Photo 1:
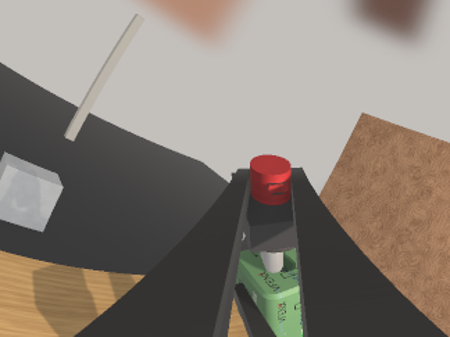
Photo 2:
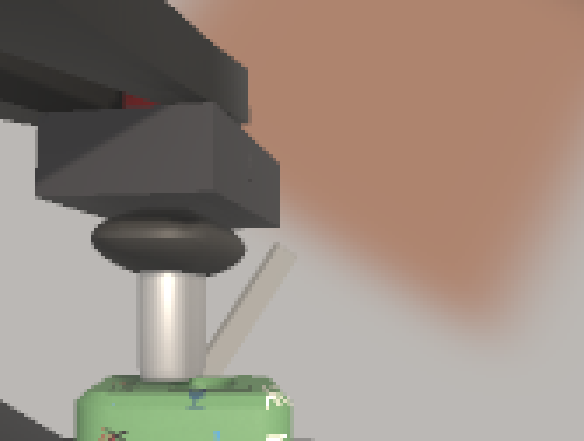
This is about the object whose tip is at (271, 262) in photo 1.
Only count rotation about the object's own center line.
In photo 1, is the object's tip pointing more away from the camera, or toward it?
Away
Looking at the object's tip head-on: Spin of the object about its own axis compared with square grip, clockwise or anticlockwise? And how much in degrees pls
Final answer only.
Clockwise, 15°
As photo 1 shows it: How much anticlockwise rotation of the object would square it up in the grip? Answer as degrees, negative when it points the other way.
-15
